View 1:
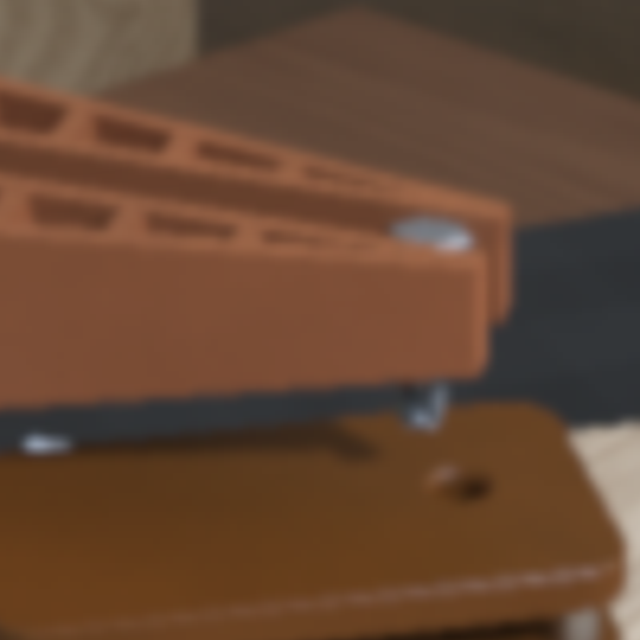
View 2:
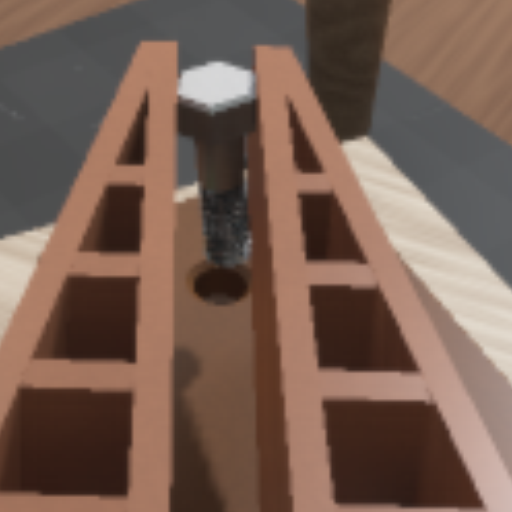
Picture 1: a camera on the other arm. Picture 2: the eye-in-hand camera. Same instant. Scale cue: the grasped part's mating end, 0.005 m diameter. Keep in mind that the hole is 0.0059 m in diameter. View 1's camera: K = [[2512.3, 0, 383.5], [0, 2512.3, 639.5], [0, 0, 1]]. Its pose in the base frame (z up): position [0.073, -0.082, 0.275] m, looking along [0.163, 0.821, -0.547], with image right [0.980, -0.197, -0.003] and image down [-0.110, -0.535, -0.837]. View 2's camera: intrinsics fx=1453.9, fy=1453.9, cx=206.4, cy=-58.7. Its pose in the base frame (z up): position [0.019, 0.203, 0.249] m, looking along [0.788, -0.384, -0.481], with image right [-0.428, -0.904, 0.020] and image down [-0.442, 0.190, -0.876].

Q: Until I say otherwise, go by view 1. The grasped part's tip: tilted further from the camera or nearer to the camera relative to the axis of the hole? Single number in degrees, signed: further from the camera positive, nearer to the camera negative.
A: -5
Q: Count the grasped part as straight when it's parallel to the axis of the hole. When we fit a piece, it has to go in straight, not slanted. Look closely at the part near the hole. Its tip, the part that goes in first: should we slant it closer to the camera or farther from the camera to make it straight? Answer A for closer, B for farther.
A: B
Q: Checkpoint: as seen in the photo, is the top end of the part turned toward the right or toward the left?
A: right
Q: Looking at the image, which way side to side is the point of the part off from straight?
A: Left
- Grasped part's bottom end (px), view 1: (419, 419)
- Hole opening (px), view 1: (459, 484)
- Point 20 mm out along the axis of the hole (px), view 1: (462, 315)
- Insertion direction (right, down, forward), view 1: [0.00, 0.84, 0.55]
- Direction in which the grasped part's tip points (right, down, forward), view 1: [-0.05, 0.88, 0.48]
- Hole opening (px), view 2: (220, 280)
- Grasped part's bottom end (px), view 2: (228, 253)
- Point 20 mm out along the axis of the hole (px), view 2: (225, 131)
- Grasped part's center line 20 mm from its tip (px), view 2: (214, 91)
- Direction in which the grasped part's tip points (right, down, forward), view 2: [0.07, 0.89, 0.46]
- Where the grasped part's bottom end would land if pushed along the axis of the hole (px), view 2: (226, 308)
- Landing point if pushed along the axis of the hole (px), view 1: (419, 481)
